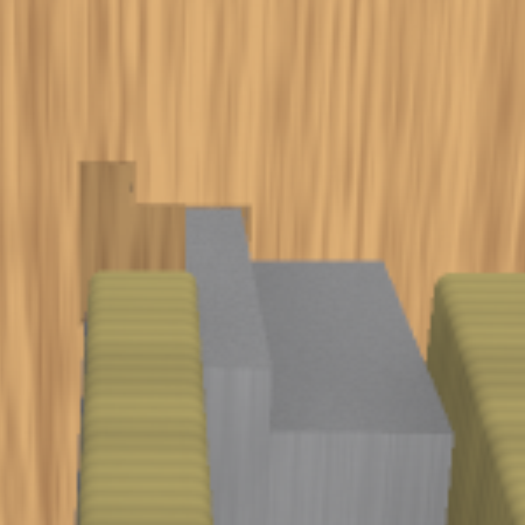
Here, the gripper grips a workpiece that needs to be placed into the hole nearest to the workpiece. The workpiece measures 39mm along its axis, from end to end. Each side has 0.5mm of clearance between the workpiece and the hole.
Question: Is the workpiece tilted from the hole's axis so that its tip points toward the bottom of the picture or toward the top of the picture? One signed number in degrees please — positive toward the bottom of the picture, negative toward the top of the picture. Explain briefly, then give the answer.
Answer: Tip at [282, 303]
30 mm back along its center line: [312, 434]
If it were straight, that would be at [313, 414]
The difference has a component of 19.4 px toward the bottom of the picture
At about 11.64 px/mm, that's 19.4 / 11.64 = 1.7 mm
Its rear end leans asin(1.7 / 30) = 3° that way, so its tip points toward the top of the picture
So: -3
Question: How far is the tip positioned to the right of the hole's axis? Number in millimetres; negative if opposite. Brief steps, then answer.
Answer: Tip at [282, 303], hole at [163, 246]
Gap along the axis ≈ 40.9 mm
Pushed straight in, it lands at [253, 199]
Its miss has a component of 89.2 px to the right
Scale that way ≈ 8.44 px/mm
Offset = 89.2 / 8.44 = 10.6 mm
So: 10.6
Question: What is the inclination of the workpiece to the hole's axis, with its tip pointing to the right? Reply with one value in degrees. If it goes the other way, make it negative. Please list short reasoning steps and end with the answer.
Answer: Tip at [282, 303]
30 mm back along its center line: [312, 434]
If it were straight, that would be at [313, 414]
The difference has a component of 0.1 px to the right
At about 12.49 px/mm, that's 0.1 / 12.49 = 0.0 mm
Its rear end leans asin(0.0 / 30) = 0° that way
So: 0
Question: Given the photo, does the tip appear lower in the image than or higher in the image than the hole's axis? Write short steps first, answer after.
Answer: Tip at [282, 303], hole at [163, 246]
Gap along the axis ≈ 40.9 mm
Pushed straight in, it lands at [253, 199]
Its miss has a component of 47.4 px toward the top of the picture
Scale that way ≈ 8.19 px/mm
Offset = 47.4 / 8.19 = 5.8 mm
So: higher
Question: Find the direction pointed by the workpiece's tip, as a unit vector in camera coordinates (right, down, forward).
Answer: [0.01, -0.39, 0.92]
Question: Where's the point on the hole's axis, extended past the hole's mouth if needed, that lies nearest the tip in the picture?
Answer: [171, 359]
